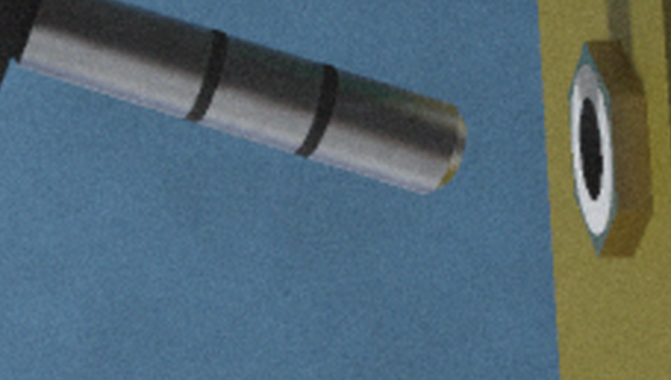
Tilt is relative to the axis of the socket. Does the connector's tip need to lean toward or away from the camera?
It needs to lean toward the camera.
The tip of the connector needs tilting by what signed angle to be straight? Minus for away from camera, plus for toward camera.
+11.6°
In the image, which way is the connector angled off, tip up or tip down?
Tip down
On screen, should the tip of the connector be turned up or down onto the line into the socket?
up
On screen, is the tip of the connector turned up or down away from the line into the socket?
down
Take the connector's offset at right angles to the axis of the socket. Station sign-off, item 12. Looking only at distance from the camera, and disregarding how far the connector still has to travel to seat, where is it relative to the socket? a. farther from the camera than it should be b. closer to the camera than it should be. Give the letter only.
b
